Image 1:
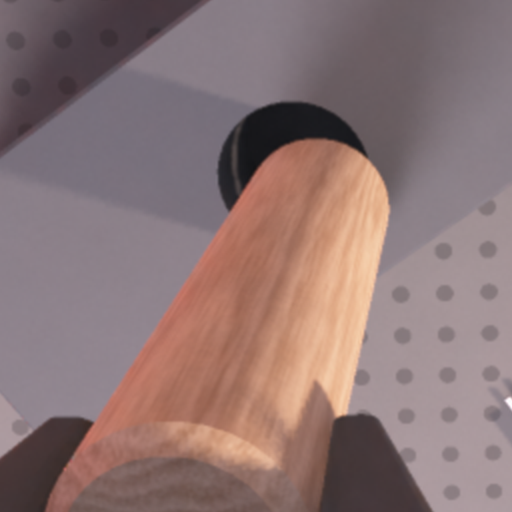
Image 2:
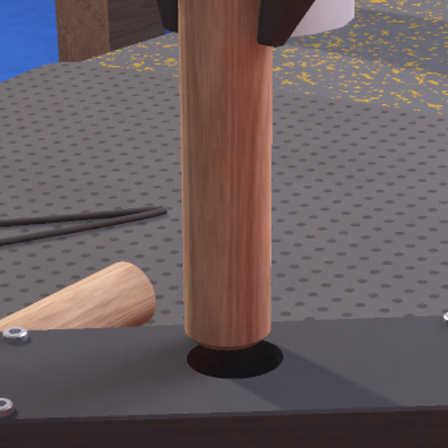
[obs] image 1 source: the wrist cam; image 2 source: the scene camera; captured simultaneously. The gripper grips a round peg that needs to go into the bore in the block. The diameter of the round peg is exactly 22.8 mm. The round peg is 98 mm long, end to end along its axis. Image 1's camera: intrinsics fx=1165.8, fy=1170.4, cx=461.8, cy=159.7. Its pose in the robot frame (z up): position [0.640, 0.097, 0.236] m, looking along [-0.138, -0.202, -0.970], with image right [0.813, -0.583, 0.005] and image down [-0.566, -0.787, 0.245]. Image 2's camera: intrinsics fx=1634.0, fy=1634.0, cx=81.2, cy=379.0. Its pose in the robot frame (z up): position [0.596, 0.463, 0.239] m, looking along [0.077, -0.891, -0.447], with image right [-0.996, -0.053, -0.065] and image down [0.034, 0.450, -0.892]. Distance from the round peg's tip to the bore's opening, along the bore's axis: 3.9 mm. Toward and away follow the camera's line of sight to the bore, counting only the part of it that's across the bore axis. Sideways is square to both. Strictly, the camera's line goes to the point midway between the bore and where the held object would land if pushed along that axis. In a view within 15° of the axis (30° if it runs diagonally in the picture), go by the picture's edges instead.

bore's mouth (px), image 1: (294, 176)
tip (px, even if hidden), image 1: (319, 203)
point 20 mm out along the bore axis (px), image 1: (276, 211)
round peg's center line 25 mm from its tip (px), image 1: (298, 255)
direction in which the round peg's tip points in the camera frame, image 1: [0.01, -0.26, 0.97]
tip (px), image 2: (227, 335)
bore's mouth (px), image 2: (234, 357)
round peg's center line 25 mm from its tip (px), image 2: (227, 247)
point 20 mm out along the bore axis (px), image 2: (233, 288)
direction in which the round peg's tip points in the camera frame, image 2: [0.05, 0.90, 0.44]
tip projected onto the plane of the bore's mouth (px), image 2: (228, 348)
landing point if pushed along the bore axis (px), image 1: (322, 197)
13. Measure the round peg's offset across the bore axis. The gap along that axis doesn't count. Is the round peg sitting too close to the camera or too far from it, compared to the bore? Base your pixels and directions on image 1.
Too far
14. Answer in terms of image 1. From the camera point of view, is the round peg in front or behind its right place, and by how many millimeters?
Behind, 1.2 mm
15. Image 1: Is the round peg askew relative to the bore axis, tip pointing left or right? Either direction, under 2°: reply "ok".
ok
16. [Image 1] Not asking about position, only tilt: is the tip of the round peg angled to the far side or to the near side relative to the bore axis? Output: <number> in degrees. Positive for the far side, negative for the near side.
-1
